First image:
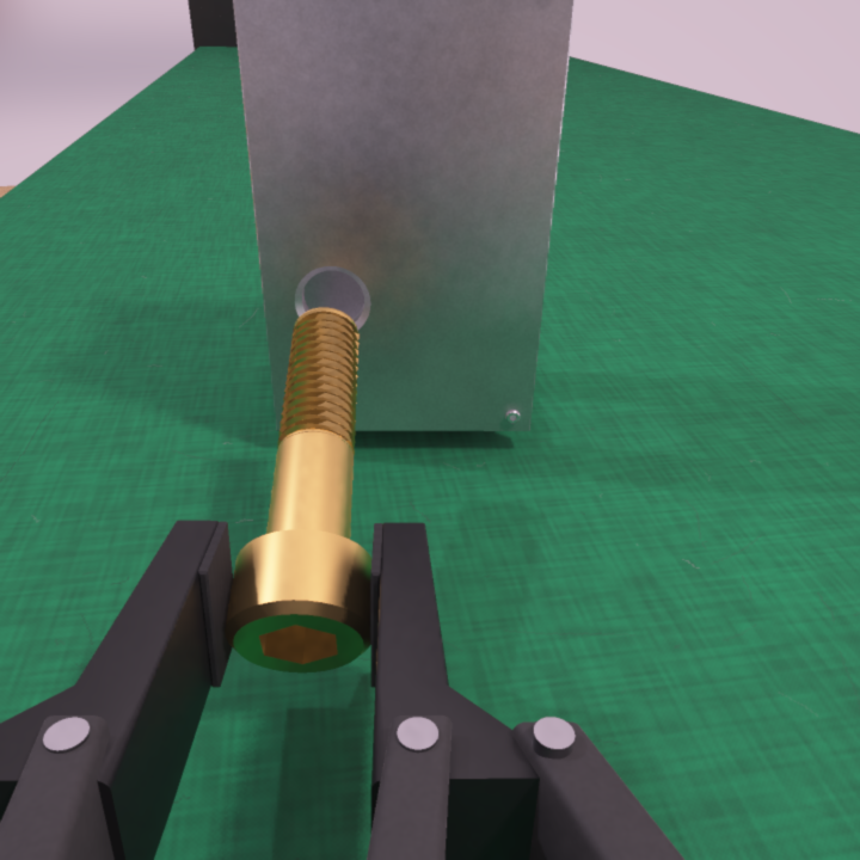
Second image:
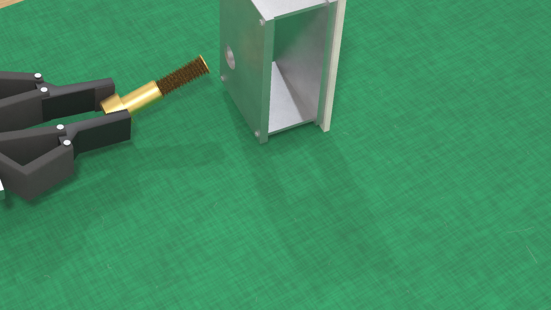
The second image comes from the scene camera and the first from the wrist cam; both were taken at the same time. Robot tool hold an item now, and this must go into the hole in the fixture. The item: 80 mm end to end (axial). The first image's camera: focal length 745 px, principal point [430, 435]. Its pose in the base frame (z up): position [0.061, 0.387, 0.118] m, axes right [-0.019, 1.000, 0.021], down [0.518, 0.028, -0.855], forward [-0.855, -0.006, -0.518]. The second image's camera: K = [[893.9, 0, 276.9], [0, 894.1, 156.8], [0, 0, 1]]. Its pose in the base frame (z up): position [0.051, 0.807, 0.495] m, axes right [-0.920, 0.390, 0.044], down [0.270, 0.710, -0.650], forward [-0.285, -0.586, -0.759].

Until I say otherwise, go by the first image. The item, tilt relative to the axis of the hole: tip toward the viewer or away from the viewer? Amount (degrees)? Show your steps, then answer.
If it were straight, the item would be seen about 24° from end-on
It's seen about 41° from end-on
Its tail end leans 41 - 24 = 17° away from the viewer, so its tip points toward the viewer
So: toward, 17°
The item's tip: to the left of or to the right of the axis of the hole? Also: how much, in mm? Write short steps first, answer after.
Tip at [326, 331], hole at [332, 302]
Gap along the axis ≈ 19.0 mm
Pushed straight in, it lands at [332, 302]
Its miss has a component of 0.1 px to the left
Scale that way ≈ 3.89 px/mm
Offset = 0.1 / 3.89 = 0.0 mm
So: 0.0 mm
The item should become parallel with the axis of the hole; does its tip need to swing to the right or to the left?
right
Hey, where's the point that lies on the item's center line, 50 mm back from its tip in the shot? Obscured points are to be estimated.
[311, 499]
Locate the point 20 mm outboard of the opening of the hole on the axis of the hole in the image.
[326, 333]
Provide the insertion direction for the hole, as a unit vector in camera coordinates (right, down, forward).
[-0.03, -0.52, 0.85]
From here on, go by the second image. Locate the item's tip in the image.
[205, 63]
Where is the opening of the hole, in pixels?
[229, 56]
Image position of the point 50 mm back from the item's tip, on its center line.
[144, 97]
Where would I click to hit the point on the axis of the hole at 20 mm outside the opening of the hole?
[204, 63]
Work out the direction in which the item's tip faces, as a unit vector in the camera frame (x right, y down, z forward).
[0.87, -0.49, 0.08]
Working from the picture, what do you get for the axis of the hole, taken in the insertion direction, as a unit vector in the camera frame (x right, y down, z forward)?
[0.90, -0.31, 0.31]
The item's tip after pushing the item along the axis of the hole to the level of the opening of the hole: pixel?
[229, 56]
